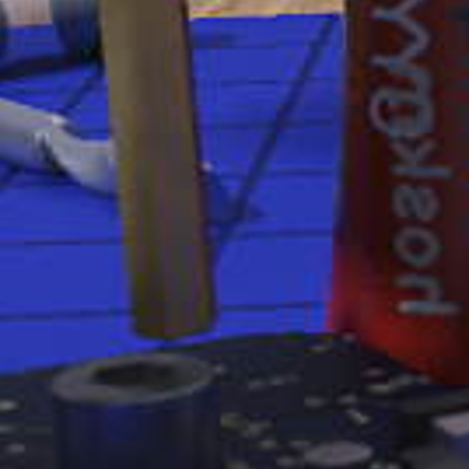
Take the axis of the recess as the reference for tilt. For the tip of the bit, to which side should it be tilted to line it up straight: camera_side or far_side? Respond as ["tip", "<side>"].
["tip", "far_side"]

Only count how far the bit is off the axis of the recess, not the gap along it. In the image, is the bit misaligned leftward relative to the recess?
No

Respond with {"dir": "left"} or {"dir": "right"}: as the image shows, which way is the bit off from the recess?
{"dir": "right"}

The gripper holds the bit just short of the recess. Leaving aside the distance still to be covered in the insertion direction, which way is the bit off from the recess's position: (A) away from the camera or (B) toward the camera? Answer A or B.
A

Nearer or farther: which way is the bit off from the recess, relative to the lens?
Farther
